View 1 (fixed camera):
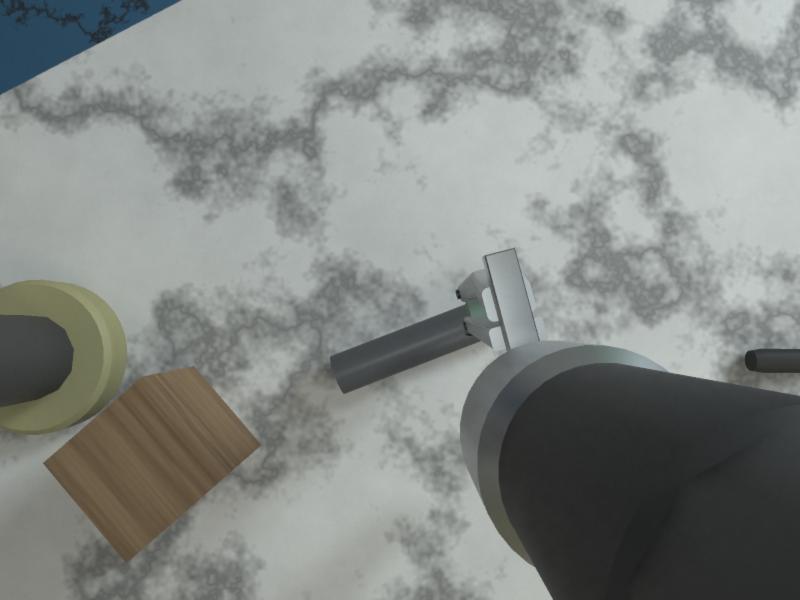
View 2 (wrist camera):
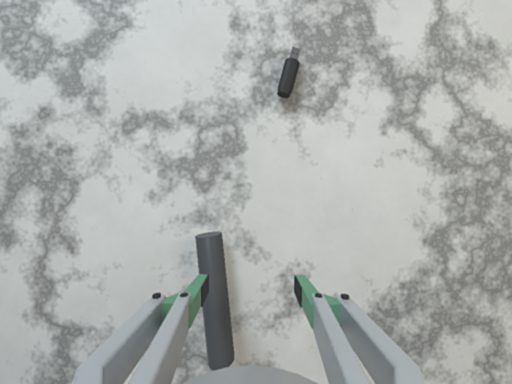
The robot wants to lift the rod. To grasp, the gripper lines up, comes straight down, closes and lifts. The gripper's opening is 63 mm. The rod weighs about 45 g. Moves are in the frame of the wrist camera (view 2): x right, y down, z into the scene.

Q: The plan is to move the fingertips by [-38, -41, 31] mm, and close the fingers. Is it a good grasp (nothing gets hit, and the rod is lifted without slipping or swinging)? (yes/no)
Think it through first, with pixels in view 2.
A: Open fingertips: [175, 221] and [245, 221]
Their height above the table: 13 mm
Way in: clear.
Between the pads: nothing. They close 4 mm to the side of it.
Answer: no
